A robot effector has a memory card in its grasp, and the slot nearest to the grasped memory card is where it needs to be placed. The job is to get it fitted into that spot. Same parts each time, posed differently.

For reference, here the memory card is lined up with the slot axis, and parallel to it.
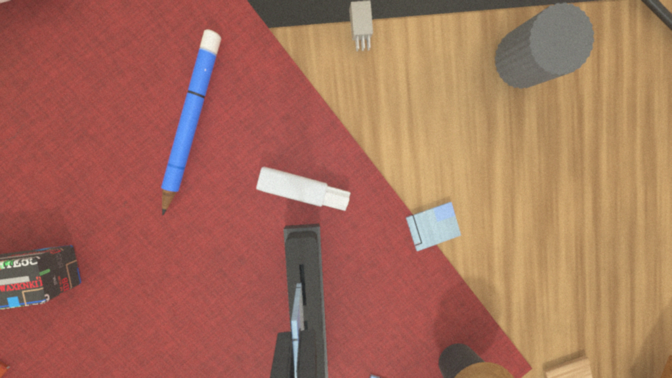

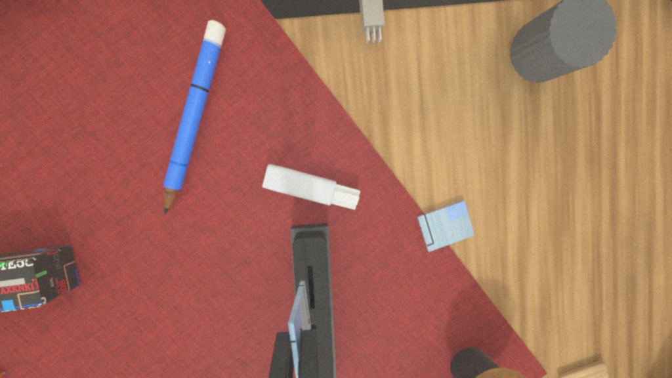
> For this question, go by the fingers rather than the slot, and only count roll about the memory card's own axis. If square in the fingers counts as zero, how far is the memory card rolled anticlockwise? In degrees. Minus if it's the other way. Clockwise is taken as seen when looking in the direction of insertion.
+4
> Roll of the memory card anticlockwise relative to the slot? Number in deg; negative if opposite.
+3
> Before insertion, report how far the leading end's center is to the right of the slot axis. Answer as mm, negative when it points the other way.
-2.4
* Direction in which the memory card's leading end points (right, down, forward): [0.02, -0.16, 0.99]

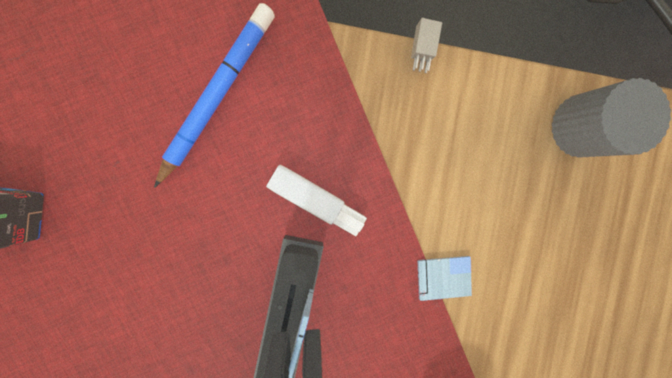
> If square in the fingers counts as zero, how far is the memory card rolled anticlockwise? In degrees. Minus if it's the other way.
-19
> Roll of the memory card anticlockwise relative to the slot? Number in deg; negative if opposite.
-4
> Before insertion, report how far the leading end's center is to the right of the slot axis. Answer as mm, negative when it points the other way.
+8.4
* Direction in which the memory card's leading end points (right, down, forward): [-0.02, 0.04, 1.00]

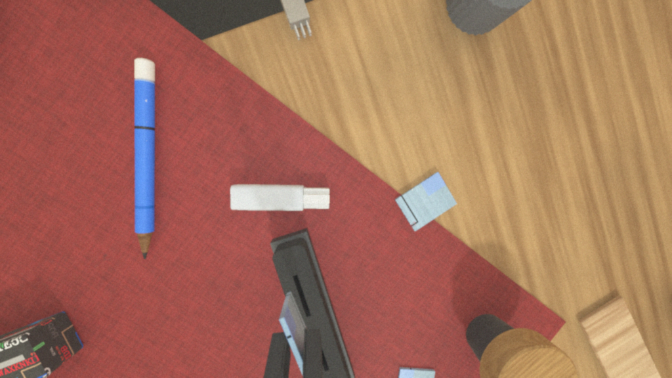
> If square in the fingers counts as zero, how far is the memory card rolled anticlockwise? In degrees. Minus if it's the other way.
+20
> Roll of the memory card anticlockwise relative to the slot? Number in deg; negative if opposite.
+6
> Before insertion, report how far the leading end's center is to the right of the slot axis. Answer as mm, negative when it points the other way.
-0.8
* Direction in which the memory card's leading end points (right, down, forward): [-0.08, 0.06, 0.99]

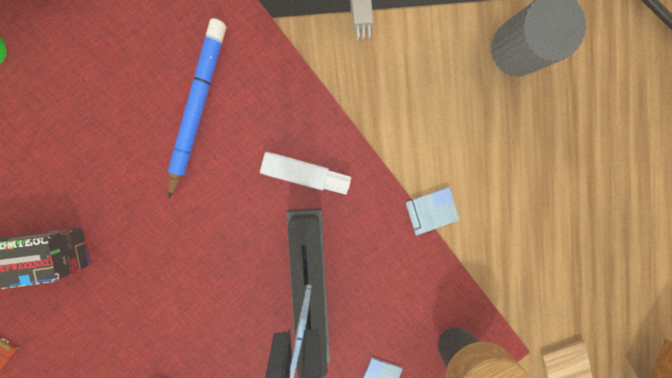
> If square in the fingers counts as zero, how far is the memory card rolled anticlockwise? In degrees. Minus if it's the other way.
-16
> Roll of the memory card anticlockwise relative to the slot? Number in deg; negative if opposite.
-16
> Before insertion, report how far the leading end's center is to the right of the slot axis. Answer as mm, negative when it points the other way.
+1.5
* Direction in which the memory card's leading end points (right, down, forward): [-0.03, -0.06, 1.00]

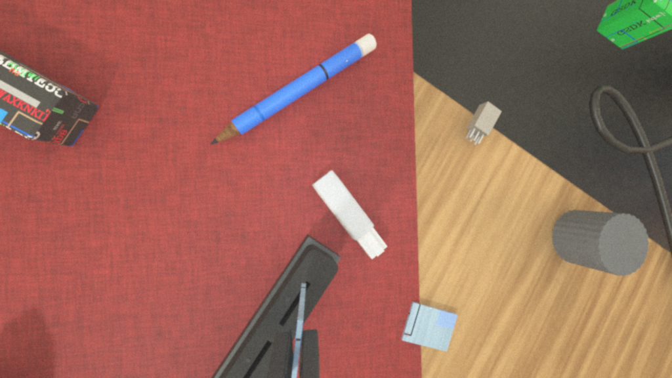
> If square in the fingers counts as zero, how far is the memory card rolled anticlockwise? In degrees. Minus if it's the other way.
-10
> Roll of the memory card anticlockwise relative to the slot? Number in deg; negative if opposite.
+28
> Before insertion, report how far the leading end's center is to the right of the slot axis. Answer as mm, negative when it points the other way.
+2.9
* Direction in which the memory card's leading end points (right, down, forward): [-0.08, -0.10, 0.99]

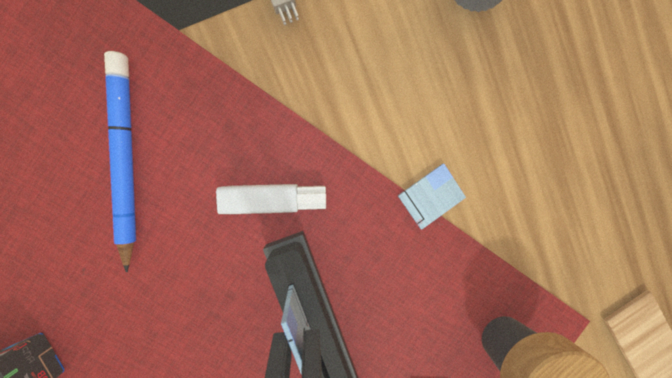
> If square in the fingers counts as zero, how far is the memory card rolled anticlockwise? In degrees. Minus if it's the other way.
+17
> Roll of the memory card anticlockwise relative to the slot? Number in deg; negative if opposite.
0
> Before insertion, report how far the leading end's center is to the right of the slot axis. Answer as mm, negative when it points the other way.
+0.1
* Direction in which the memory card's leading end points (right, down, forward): [-0.07, -0.09, 0.99]

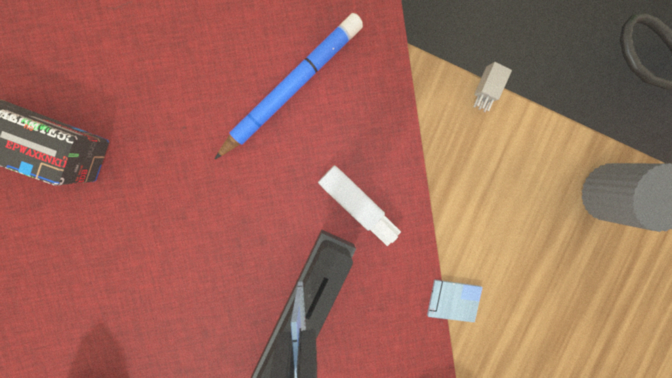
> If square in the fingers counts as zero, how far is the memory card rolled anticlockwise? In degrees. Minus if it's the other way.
0
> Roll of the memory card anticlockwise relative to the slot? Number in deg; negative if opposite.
+28
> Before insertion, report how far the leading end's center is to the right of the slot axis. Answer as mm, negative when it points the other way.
-7.3
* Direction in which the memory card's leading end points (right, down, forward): [-0.05, -0.14, 0.99]
